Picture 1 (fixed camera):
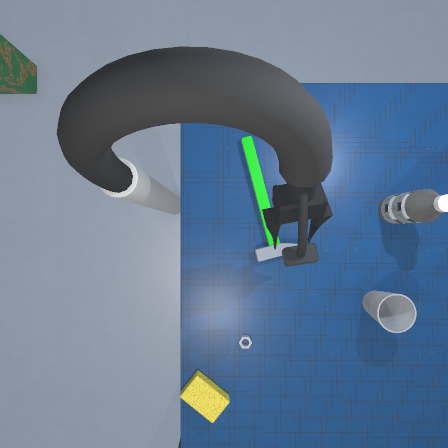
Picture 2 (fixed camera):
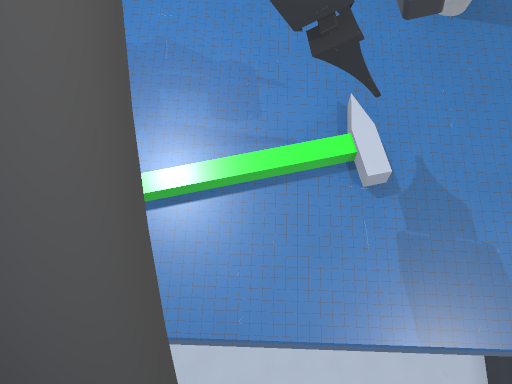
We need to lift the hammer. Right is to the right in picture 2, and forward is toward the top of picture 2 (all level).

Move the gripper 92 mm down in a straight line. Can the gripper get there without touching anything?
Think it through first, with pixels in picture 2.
Path of the gripper's tip: (370, 66) to (352, 120)
Height above the table: 129 mm to 37 mm
Nothing is in the way.
Answer: Yes.
